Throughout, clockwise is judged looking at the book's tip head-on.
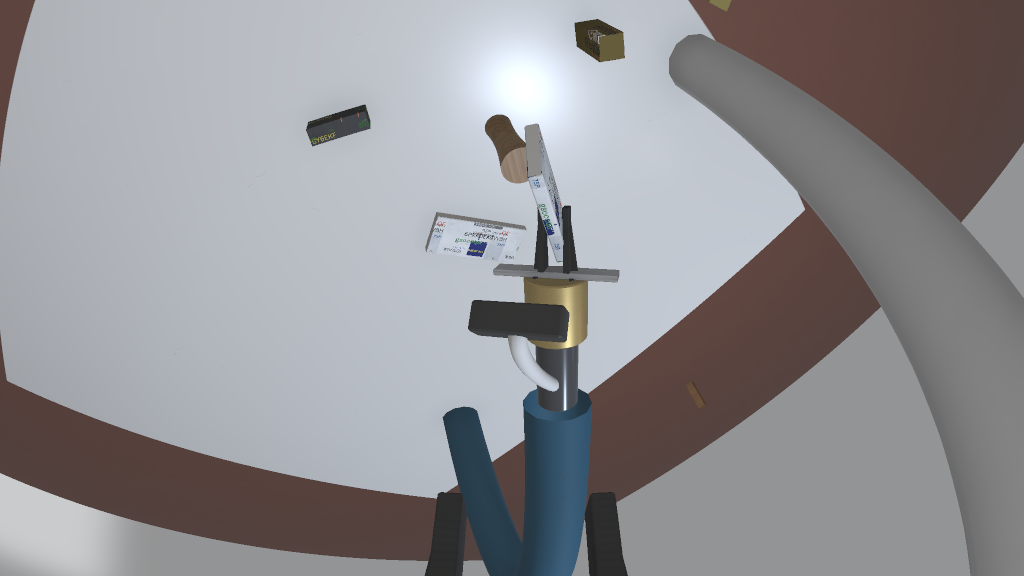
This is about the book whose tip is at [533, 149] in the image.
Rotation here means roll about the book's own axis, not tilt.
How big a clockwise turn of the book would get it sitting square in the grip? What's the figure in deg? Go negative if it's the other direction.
+12
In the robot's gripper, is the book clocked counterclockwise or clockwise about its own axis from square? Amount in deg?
12° counterclockwise
